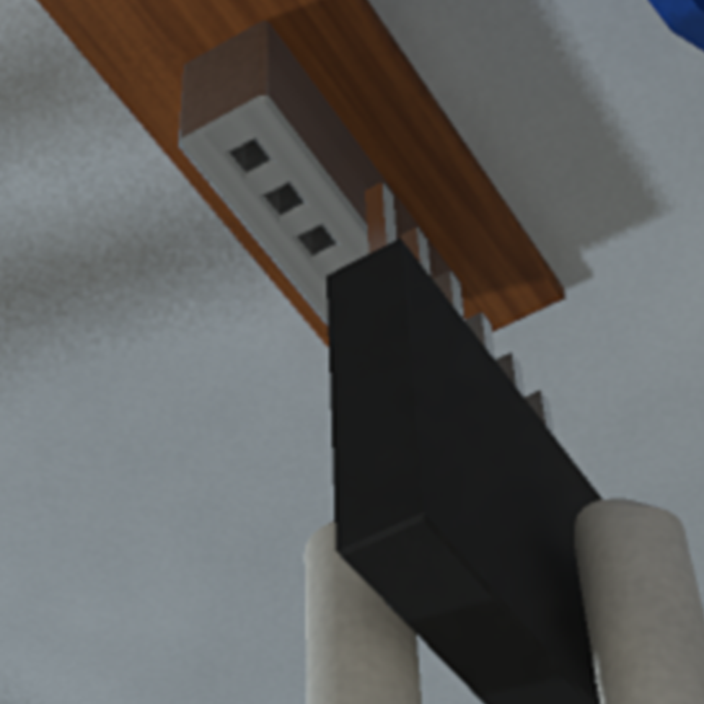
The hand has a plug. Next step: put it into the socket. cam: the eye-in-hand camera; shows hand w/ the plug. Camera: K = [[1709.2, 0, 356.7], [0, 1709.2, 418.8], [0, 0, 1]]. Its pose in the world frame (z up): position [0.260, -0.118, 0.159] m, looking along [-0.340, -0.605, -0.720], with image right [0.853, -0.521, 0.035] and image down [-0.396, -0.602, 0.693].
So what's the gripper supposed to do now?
Shift the plug 10.3 mm to the left and 3.0 mm away from the viewer. Then slide it straight in.
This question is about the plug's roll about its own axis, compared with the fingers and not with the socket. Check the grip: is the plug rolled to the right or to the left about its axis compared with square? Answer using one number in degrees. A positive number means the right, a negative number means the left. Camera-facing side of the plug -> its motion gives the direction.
-30.3
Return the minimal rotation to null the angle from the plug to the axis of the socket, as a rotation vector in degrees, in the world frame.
[0, 0, 0]
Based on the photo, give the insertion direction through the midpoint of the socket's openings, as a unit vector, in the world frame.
[0.00, 0.00, -1.00]
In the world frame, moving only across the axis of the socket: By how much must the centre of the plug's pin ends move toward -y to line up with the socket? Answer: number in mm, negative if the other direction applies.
-2.0
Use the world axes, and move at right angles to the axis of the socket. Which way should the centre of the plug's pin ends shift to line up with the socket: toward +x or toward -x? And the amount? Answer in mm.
10.5 mm -x
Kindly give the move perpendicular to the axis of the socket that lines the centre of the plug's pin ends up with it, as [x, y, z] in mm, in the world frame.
[-10.5, 2.0, 0.0]
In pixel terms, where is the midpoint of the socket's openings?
(333, 262)
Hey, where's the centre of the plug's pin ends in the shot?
(462, 301)
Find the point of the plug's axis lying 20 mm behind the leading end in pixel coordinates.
(484, 483)
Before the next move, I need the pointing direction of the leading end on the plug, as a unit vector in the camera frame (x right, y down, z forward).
[-0.04, -0.69, 0.72]
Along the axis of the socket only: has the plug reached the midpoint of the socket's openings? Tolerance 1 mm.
no
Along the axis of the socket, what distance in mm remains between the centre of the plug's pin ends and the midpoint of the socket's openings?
10.0 mm
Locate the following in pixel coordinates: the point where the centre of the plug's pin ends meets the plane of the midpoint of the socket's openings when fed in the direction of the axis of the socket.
(452, 224)
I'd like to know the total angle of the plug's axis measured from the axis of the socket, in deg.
0.0
